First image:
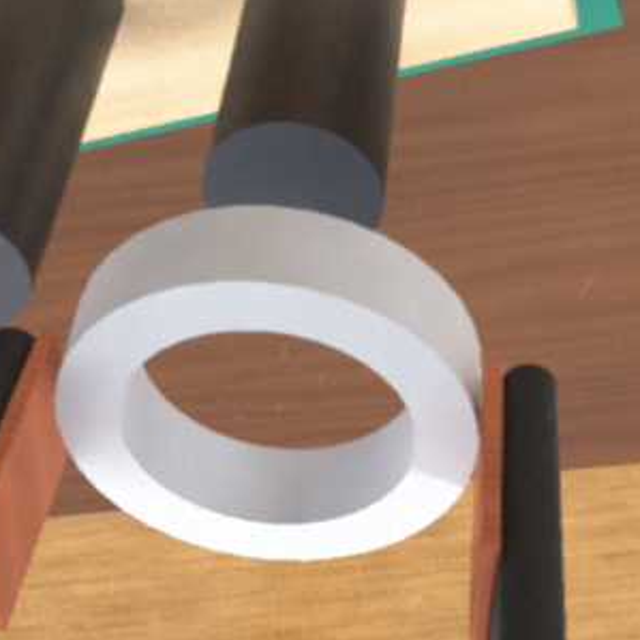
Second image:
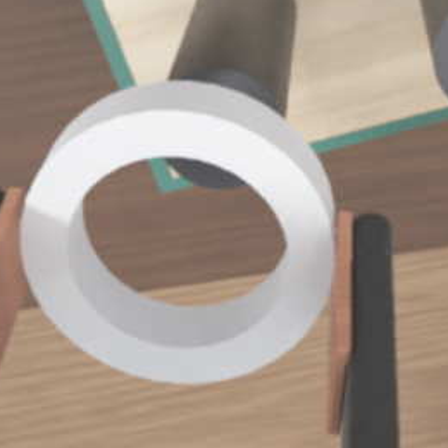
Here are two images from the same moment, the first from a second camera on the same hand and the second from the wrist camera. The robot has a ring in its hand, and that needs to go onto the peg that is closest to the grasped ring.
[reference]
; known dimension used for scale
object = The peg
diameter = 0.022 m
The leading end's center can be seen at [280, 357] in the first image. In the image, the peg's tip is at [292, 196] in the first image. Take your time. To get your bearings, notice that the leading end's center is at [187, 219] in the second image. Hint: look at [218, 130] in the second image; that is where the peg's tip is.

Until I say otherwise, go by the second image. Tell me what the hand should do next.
It's lined up and straight, so slide it straight on.
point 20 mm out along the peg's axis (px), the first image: [272, 312]
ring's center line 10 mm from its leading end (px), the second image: [178, 253]
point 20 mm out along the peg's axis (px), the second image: [206, 184]
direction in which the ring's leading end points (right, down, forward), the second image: [0.02, -0.49, 0.87]
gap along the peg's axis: 28.3 mm
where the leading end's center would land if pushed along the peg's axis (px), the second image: [207, 138]
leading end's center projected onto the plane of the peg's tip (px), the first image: [308, 187]
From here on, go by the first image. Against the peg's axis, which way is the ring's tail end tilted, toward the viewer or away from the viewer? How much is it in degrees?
0 degrees
